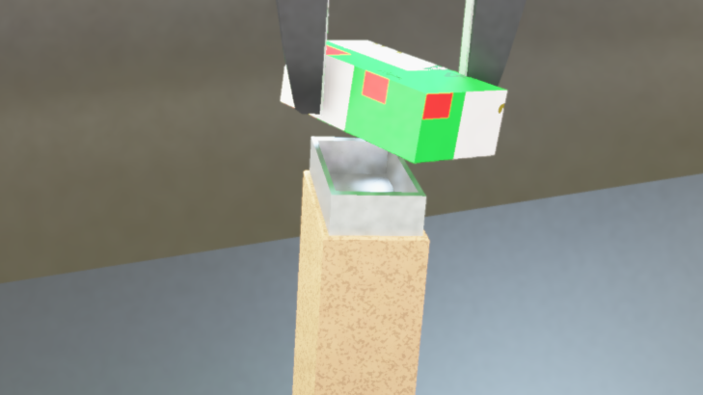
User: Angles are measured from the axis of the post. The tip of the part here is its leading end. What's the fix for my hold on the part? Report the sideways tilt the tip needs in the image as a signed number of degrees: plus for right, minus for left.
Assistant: 5°
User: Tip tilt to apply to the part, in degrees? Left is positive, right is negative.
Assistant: -5°
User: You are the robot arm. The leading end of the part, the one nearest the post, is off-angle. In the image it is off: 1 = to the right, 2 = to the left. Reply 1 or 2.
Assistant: 2
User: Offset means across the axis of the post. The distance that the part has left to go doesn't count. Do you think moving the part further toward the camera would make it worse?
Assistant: No
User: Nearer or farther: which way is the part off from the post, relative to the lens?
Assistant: Farther
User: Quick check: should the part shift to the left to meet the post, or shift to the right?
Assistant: It should shift to the left.
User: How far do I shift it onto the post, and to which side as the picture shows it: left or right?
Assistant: 4.8 mm to the left
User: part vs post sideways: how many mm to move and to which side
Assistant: 4.8 mm, left
